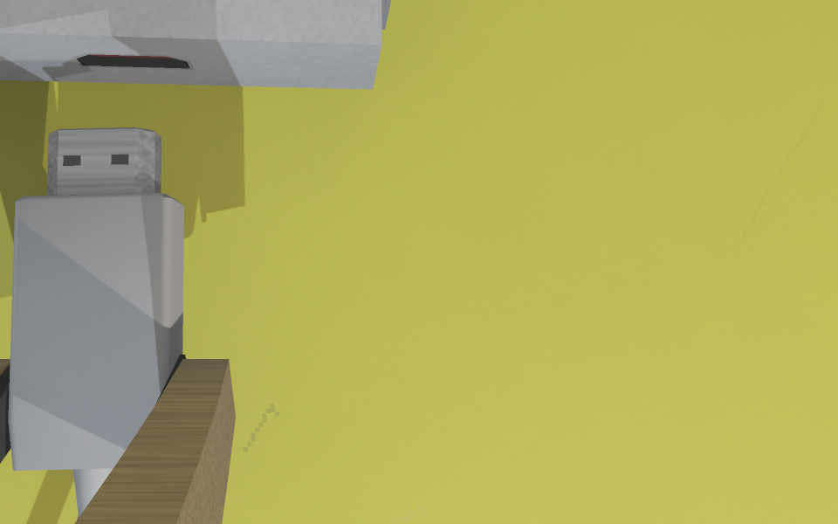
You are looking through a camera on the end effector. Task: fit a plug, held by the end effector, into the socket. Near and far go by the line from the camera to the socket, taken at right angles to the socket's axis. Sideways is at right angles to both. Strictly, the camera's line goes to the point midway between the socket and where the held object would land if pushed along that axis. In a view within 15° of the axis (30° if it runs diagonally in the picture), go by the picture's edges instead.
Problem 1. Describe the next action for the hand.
Tilt the plug's back end 2° away from the viewer, pivoting on its tip. Twist it 7° clockwise, as seen from its back end. Move the plug 3.6 mm to the right and 3.2 mm away from the viewer. Then push it straight in.

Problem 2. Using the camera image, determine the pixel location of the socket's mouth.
(132, 61)

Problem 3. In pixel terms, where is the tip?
(103, 132)

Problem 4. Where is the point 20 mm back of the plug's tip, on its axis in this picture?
(100, 283)

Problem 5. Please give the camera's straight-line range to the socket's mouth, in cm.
12.4 cm

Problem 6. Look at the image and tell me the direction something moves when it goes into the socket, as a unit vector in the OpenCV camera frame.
[-0.01, -1.00, 0.08]

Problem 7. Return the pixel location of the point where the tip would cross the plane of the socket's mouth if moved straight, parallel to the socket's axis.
(105, 51)
